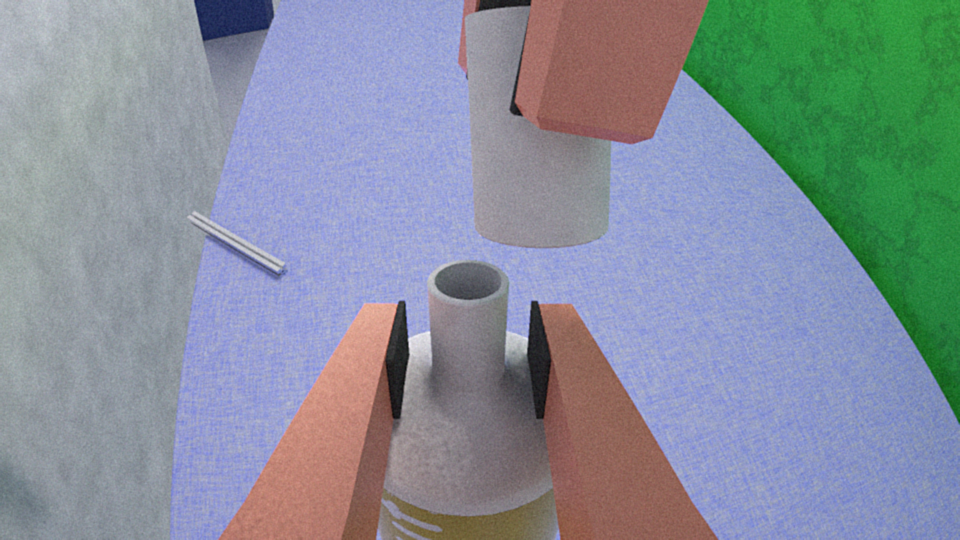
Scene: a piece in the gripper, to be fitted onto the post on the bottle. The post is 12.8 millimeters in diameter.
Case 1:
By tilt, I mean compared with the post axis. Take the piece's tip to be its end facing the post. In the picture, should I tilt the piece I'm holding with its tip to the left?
Yes
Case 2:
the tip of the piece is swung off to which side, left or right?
right
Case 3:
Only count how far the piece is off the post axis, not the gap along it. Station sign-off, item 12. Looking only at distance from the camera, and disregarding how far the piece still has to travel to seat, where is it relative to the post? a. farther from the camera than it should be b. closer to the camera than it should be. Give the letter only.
b
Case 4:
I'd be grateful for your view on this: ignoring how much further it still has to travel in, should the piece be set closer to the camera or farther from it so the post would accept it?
farther
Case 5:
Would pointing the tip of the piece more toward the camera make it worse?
Yes
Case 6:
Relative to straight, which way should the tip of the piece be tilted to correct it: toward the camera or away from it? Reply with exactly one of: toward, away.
away
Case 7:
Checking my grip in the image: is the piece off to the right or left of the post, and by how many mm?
Right, 10.1 mm
